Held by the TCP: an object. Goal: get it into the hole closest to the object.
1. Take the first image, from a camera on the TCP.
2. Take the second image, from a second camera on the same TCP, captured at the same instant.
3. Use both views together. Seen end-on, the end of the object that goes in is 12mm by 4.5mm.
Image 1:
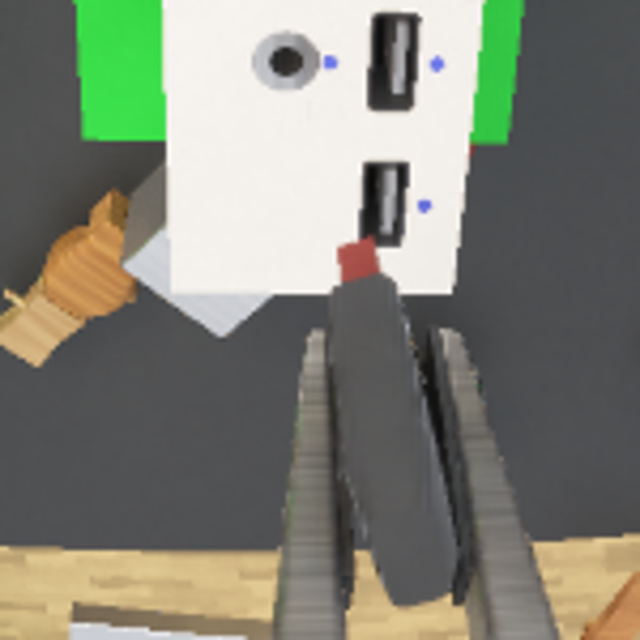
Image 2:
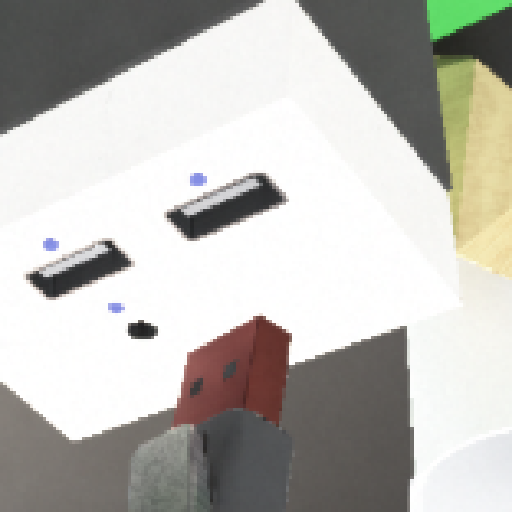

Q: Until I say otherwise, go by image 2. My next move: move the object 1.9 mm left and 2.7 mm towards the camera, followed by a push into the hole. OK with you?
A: Not yet. Swing the object's rear end 7° right and 5° towards the camera, pivoting on its tip. Turn it 17° clockwise, as seen from its rear end. Then make that move, and slide it straight in.
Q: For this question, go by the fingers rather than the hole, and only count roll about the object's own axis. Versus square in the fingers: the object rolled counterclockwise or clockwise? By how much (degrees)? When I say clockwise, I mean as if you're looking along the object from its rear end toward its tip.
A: counterclockwise, 17°
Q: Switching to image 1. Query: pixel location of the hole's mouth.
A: (383, 204)
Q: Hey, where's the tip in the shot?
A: (366, 283)
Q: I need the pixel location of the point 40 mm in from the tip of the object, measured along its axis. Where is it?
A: (399, 492)
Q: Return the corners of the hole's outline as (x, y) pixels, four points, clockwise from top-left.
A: (366, 163), (406, 163), (399, 244), (361, 244)
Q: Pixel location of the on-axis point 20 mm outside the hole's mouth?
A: (396, 299)
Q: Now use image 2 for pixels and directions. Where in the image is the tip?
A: (238, 342)
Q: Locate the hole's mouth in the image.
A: (224, 207)
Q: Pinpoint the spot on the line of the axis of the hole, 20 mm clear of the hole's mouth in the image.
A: (220, 349)
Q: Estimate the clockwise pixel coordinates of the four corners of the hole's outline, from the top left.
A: (165, 214), (260, 172), (285, 200), (190, 240)
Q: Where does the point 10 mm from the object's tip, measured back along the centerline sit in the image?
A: (223, 425)
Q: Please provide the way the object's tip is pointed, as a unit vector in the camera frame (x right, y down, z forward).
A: [0.24, -0.73, 0.64]
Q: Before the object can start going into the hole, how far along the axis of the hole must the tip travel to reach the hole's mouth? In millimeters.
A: 16.9 mm
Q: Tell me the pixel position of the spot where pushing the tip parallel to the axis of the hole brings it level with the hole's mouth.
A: (241, 224)
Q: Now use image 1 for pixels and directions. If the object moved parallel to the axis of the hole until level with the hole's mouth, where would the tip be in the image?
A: (358, 204)
